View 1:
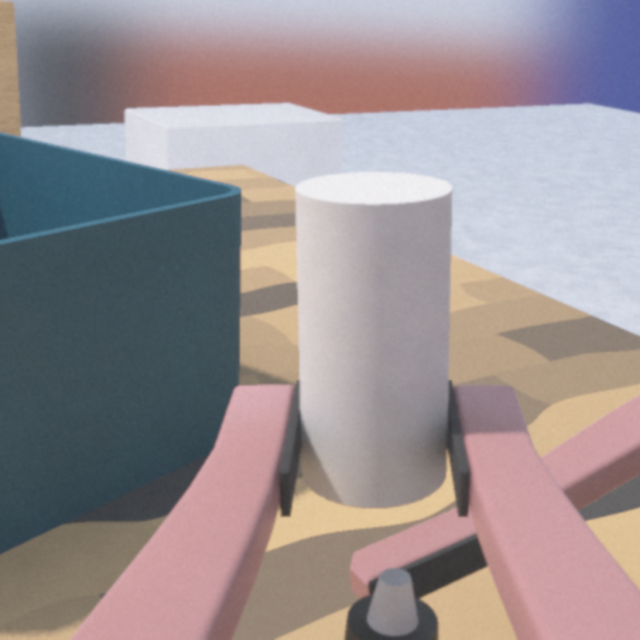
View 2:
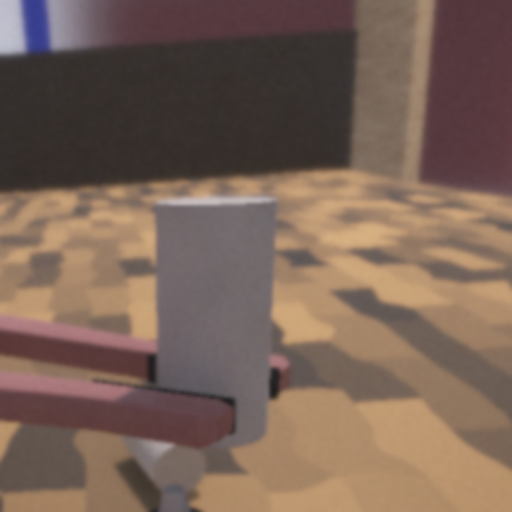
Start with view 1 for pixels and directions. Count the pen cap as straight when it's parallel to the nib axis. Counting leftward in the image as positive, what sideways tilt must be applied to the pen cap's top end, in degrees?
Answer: -3°

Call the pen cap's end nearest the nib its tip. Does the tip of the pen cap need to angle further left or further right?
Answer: Further left

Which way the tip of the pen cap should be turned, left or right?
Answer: It should be turned to the left.

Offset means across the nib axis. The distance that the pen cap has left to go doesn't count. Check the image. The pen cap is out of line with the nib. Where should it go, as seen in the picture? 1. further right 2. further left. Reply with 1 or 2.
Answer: 1

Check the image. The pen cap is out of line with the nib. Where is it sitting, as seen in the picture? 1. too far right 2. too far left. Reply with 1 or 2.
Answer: 2

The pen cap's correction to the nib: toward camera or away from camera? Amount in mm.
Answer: Toward camera, 5.7 mm.
